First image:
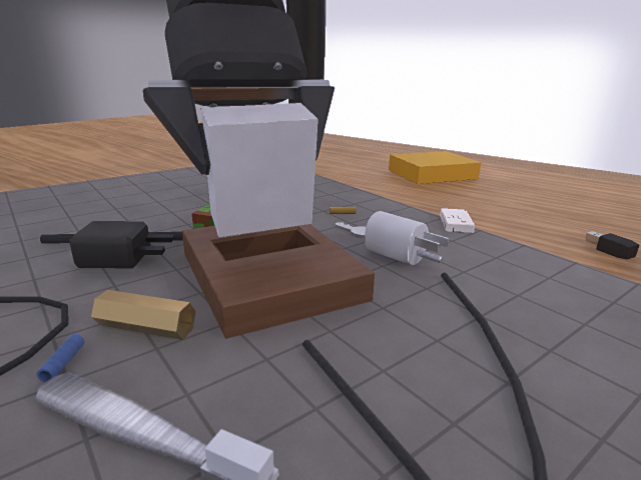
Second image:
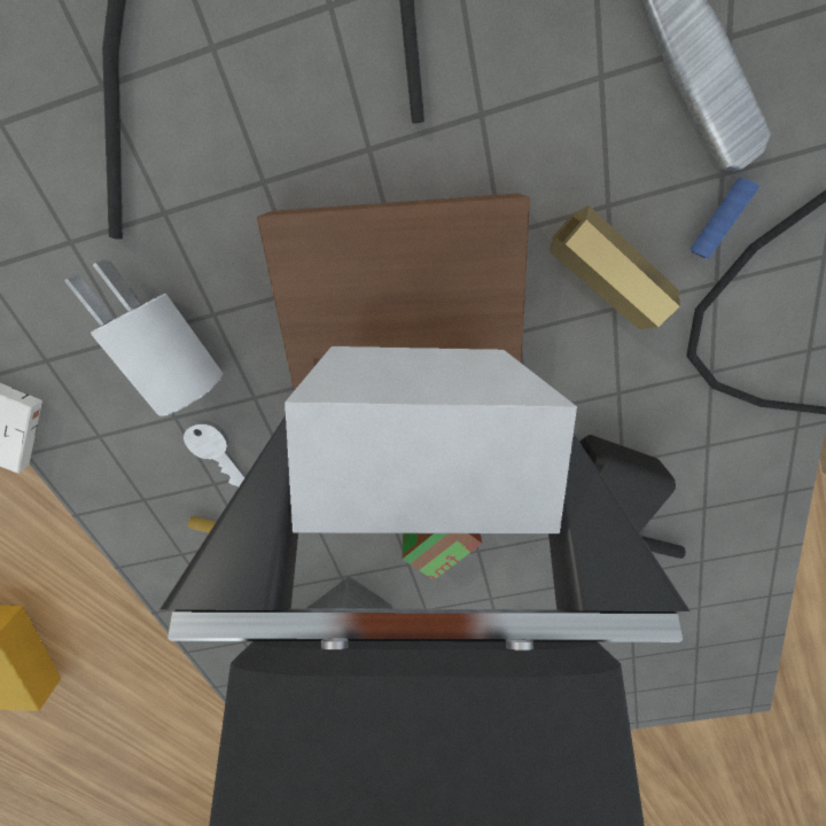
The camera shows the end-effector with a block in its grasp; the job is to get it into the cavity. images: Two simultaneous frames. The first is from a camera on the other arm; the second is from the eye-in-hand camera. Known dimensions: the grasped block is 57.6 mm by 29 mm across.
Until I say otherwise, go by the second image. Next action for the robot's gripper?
Tilt the block's rear end 11 degrees farther from the camera, pivoting on its leading end. Roll it 5 degrees counterclockwise, as seen from its rear end. Shift the block 5.5 mm left and 14.3 mm farther from the camera. Then push it straight in.
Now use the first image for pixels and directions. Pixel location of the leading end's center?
[261, 218]
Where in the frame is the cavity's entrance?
[265, 241]
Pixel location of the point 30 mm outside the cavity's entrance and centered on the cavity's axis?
[263, 199]
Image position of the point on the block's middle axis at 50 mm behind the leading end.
[259, 142]
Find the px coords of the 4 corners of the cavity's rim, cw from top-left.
[213, 240], [297, 227], [316, 243], [226, 259]
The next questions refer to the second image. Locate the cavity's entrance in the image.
[402, 397]
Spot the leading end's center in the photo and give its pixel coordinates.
[416, 389]
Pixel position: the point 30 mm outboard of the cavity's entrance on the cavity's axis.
[400, 436]
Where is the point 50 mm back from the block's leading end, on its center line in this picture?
[425, 442]
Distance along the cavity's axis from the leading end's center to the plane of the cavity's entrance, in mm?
22.5 mm
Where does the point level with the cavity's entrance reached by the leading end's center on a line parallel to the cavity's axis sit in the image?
[416, 364]
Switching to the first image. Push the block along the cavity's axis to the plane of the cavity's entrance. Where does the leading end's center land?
[262, 251]
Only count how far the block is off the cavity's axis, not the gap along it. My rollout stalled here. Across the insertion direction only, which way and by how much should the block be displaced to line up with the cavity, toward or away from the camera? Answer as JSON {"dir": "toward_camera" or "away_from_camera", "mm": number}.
{"dir": "away_from_camera", "mm": 15.2}
